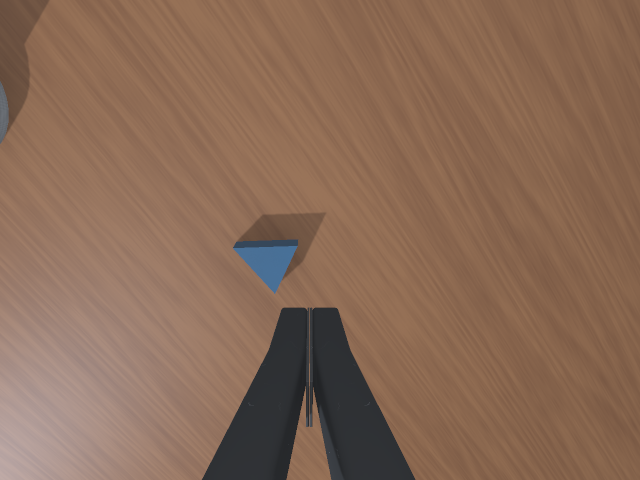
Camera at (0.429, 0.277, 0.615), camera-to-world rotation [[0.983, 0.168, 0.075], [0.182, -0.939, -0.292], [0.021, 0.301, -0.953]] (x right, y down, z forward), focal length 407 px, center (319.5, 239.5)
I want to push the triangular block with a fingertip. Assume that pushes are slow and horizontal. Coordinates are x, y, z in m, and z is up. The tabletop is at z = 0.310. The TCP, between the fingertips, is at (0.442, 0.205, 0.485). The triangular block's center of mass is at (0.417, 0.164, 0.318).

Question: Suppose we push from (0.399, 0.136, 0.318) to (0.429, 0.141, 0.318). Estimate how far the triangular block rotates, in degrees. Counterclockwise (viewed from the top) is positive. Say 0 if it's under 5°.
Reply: 29
